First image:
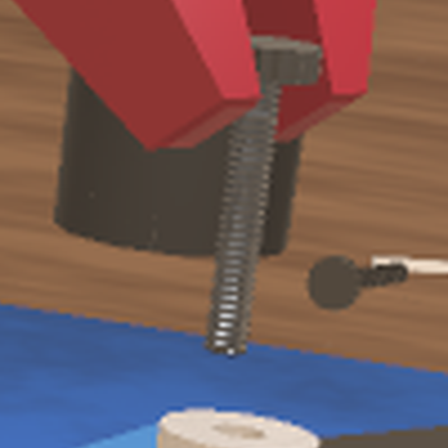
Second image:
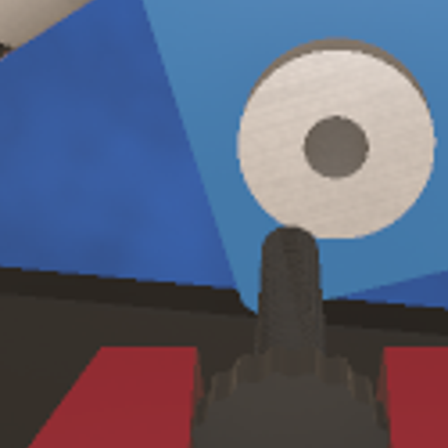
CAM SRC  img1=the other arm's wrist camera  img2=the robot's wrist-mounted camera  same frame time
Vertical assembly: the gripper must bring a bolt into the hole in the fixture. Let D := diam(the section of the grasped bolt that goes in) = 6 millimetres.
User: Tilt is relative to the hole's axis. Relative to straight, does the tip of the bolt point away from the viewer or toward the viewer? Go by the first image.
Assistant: away
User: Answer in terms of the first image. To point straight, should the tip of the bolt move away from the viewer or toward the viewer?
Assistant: toward
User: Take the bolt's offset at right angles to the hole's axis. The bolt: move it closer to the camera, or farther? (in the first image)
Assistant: Closer
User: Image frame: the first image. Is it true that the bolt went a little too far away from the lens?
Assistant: Yes
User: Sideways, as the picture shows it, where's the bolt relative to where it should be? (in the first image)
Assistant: Too far left
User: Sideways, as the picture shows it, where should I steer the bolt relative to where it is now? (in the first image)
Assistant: Further right
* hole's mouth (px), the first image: [239, 431]
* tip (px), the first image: [224, 350]
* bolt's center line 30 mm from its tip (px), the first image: [255, 119]
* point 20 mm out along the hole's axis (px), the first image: [263, 277]
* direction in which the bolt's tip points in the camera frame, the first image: [-0.09, 0.92, 0.37]
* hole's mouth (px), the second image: [336, 147]
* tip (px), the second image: [290, 251]
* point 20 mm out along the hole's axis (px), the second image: [334, 216]
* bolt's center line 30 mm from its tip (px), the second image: [290, 396]
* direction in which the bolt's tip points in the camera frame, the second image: [0.00, -0.35, 0.94]
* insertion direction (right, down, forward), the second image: [0.04, -0.37, 0.93]
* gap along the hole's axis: 9 mm
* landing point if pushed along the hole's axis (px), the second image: [293, 220]
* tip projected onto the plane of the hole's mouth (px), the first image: [215, 412]
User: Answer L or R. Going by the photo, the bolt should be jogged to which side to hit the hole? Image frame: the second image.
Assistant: R
